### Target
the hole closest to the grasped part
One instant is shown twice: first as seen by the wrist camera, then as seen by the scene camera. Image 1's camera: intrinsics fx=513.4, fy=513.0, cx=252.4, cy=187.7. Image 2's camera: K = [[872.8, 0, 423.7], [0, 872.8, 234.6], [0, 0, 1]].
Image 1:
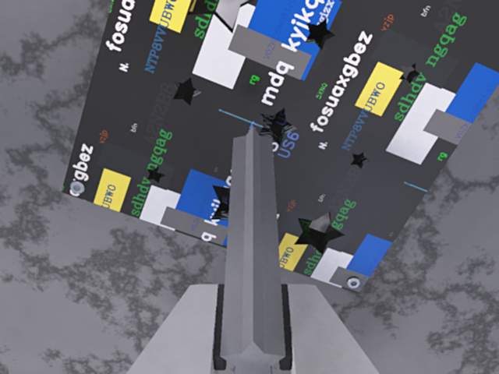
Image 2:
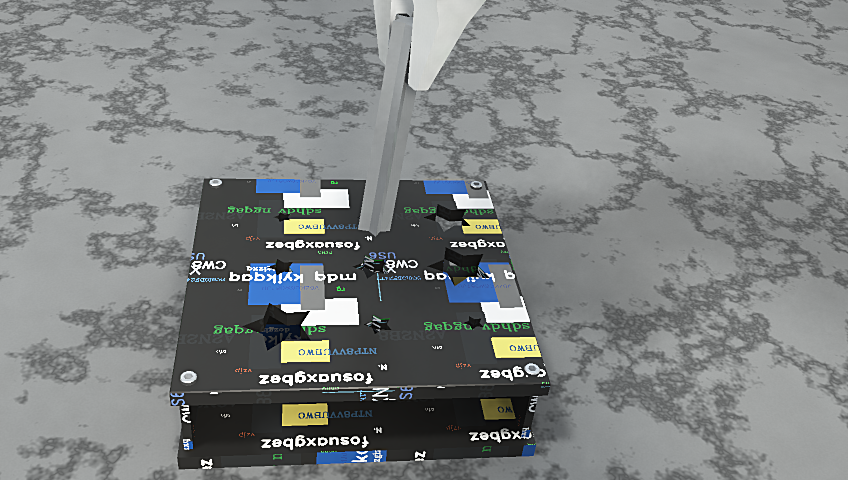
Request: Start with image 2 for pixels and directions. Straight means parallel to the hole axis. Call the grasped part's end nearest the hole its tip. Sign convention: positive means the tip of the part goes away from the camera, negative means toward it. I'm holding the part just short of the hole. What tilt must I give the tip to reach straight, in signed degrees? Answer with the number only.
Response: 4
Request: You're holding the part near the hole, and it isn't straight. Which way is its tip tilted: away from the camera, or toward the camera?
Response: toward
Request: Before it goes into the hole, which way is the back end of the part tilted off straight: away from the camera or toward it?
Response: The back end is tilted 4° away from the camera.
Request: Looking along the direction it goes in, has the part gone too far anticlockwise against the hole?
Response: Yes
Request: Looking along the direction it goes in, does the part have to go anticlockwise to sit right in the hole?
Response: No
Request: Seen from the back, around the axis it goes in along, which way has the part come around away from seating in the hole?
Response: Counterclockwise
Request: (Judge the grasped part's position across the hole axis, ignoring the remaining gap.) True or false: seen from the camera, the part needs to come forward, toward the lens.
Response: False
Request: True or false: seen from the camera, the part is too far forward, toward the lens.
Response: True
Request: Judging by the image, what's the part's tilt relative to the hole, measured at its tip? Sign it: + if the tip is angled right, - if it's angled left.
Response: -6°
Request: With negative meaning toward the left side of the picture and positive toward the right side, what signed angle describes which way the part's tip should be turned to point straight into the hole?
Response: +6°
